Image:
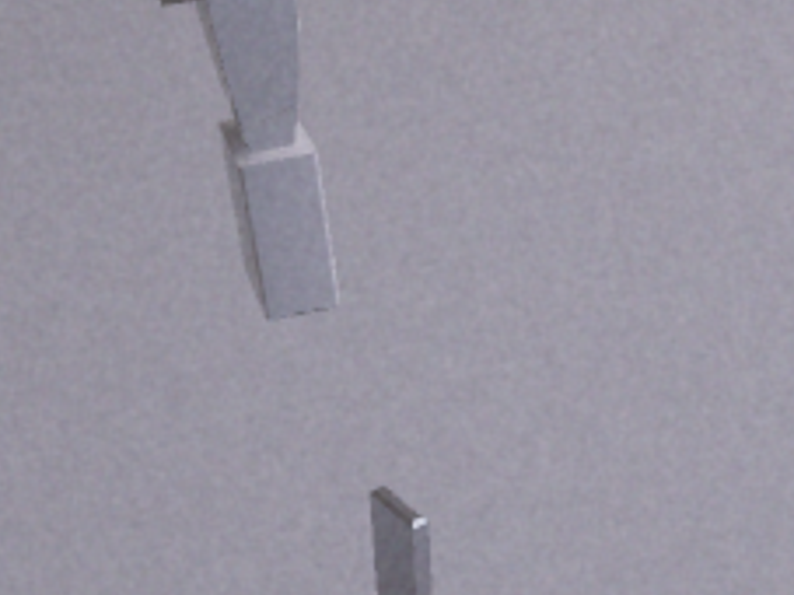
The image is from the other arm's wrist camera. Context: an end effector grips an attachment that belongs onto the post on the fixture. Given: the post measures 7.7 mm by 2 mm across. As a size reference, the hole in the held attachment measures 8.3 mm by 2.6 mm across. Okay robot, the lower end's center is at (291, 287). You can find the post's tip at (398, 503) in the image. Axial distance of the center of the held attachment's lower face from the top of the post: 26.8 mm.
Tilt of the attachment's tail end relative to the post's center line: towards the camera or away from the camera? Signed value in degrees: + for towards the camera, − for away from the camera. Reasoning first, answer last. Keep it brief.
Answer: If it were straight, the attachment would be seen about 60° from end-on
It's seen about 65° from end-on
Its tail end leans 65 - 60 = 5° away from the camera, so its lower end points towards the camera
Answer: -5
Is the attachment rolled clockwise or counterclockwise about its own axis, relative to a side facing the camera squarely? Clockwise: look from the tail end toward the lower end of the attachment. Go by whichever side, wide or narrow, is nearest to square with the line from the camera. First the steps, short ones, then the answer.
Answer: Across its lower end, its midline runs from (254, 294) to (327, 279)
Square to the camera, that would run from (254, 293) to (327, 281)
So it's rolled about 7° counterclockwise
Answer: counterclockwise
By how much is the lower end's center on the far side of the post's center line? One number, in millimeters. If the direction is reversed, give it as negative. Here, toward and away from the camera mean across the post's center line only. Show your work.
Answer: Lower end at (291, 287), post at (398, 503)
Gap along the axis ≈ 26.8 mm
Pushed straight on, it lands at (315, 517)
Its miss has a component of 6.3 px towards the camera
Scale that way ≈ 6.21 px/mm
Offset = 6.3 / 6.21 = 1.0 mm
Answer: -1.0
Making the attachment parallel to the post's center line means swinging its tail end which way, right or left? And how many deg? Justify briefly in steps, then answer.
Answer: Lower end at (291, 287)
20 mm back along its center line: (254, 72)
If it were straight, that would be at (268, 77)
The difference has a component of 14.4 px left
At about 12.11 px/mm, that's 14.4 / 12.11 = 1.2 mm
Its tail end leans asin(1.2 / 20) = 3° that way, so its lower end points right
Answer: 3° right
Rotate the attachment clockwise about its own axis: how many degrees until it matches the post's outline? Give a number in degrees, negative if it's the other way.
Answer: -21
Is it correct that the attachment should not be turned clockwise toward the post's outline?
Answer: Yes
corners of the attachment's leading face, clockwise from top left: (244, 268), (313, 254), (341, 307), (266, 323)
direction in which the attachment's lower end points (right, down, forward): [0.09, 0.86, 0.49]
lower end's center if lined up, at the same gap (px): (383, 274)
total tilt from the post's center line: 6°
